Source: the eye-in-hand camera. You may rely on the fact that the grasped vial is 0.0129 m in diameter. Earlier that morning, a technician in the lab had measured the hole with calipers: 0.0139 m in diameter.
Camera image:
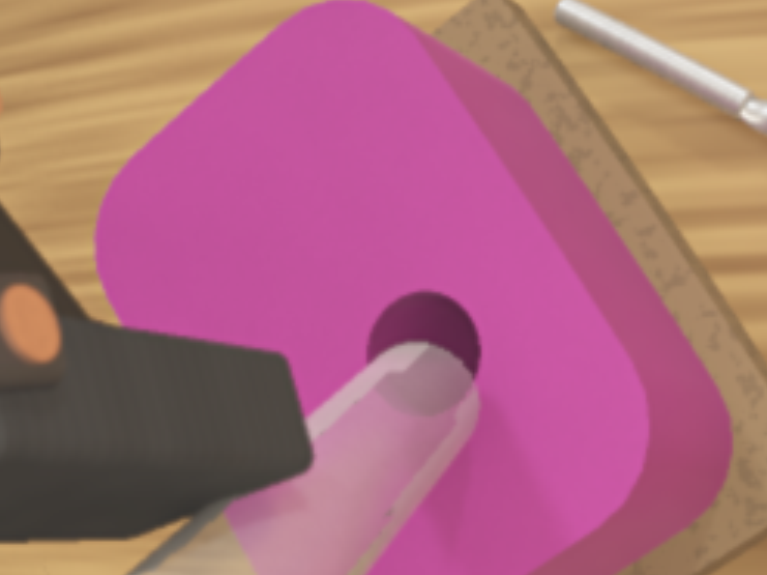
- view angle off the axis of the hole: 25.8 degrees
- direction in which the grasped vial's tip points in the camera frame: [0.34, -0.35, 0.87]
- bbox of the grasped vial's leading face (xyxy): [369, 346, 475, 452]
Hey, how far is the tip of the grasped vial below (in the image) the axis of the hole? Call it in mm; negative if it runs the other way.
5
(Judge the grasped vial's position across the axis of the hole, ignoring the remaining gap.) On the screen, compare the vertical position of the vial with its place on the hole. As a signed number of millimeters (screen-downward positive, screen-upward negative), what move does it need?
-5 mm
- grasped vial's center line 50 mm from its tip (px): (276, 554)
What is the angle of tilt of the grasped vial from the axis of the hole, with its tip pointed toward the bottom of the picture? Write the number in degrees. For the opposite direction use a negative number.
-15.0
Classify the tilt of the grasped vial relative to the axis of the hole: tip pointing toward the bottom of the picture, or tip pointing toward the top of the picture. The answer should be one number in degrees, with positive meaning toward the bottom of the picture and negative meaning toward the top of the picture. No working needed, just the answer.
-15.0
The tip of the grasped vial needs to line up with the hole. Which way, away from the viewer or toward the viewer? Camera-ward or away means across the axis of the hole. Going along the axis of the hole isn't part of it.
away
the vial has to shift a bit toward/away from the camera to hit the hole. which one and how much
away, 3 mm
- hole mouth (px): (422, 353)
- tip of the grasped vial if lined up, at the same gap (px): (408, 350)
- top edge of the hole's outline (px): (433, 291)
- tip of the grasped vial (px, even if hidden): (421, 400)
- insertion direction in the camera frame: [0.54, -0.04, 0.84]
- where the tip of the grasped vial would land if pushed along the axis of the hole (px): (435, 402)
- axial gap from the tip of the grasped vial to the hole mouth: 3 mm
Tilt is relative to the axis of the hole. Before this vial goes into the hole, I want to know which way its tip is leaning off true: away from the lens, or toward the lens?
Away from the lens
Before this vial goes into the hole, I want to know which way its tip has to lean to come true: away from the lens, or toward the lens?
Toward the lens
